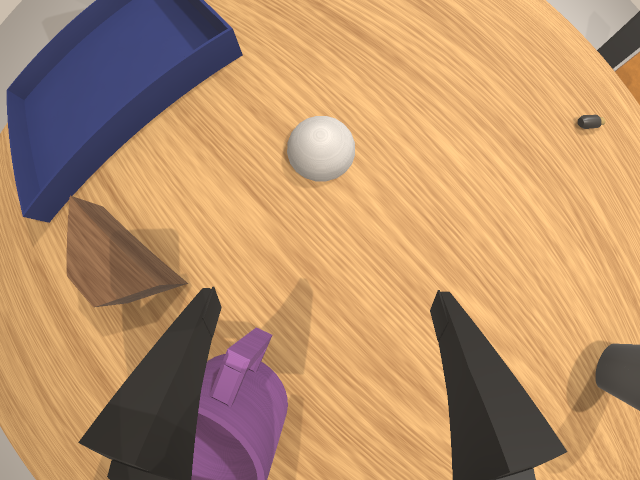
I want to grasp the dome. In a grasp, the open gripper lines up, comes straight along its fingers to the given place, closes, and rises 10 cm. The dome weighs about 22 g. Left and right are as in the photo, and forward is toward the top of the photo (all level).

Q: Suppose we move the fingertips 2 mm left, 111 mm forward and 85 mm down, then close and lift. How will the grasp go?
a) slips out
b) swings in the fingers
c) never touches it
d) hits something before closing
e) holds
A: a

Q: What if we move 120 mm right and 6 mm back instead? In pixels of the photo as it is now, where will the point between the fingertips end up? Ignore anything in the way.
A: [579, 300]

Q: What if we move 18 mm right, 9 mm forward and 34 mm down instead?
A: [363, 275]
